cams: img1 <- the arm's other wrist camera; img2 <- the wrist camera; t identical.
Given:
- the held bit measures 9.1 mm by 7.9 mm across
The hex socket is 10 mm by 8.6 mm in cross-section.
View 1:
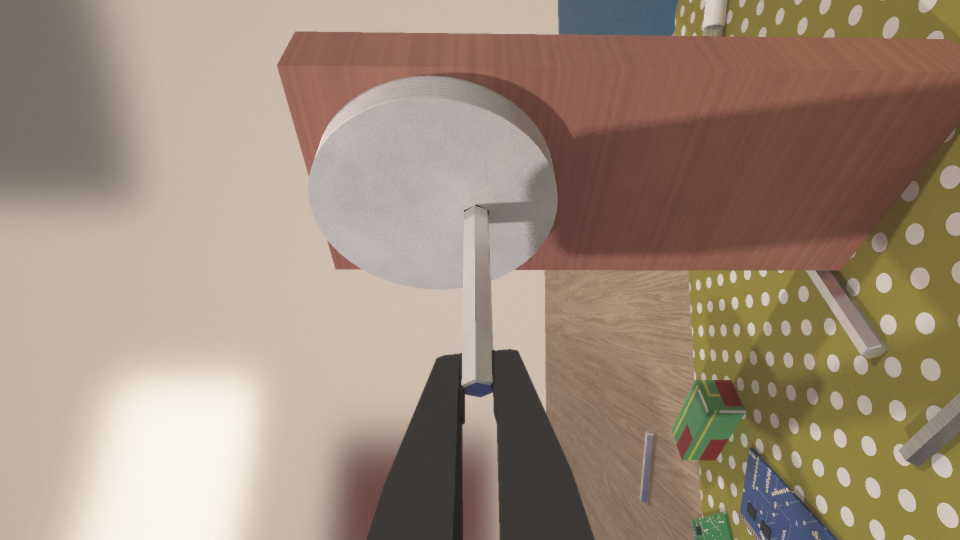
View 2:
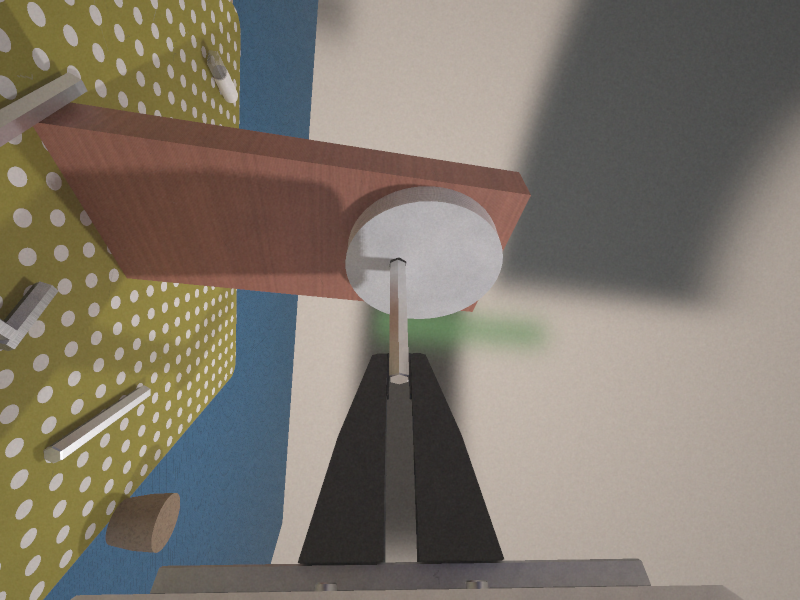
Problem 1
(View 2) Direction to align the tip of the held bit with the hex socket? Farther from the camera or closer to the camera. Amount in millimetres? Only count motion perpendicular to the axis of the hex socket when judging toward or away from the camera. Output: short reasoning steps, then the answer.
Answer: View 2: tip at [397, 265], hex socket at [397, 264]
View 1: tip at [476, 214], hex socket at [476, 215]
Let g be the gap along the axis, d the offset away from view 2's camera, and s the offset to the right in view 2
s ≈ 0.0 mm
In view 2 it looks 0.6 mm out along the axis: 0.67 g + 0.75 d = 0.6
In view 1 it looks -0.4 mm out along the axis: 0.67 g - 0.74 d + 0.11 s = -0.4
Solving: g = 0.1 mm, d = 0.7 mm
Answer: 0.7 mm closer
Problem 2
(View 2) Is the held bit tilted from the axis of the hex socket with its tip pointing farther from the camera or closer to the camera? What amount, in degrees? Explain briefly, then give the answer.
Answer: Tip at [397, 265]
50 mm back along its center line: [398, 343]
If it were straight, that would be at [398, 343]
The difference has a component of 0.0 px farther from the camera
At about 1.33 px/mm, that's 0.0 / 1.33 = 0.0 mm
Its back end leans asin(0.0 / 50) = 0° that way
Answer: 0°
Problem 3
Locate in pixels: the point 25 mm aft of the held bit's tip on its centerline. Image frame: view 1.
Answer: [477, 268]
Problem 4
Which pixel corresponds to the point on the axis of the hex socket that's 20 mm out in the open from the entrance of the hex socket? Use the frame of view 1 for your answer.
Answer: [477, 257]
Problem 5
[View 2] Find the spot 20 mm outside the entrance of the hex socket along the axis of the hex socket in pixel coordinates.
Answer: [398, 291]
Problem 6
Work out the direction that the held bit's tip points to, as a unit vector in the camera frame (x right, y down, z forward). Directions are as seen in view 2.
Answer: [-0.01, -0.74, 0.67]
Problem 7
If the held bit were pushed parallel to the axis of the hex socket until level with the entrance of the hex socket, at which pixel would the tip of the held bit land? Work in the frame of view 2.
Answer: [397, 265]
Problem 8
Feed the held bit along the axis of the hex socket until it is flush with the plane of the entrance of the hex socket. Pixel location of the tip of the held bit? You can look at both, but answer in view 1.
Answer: [476, 214]
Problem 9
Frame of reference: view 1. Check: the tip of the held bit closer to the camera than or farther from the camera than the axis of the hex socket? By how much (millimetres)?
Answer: 0.7 mm closer
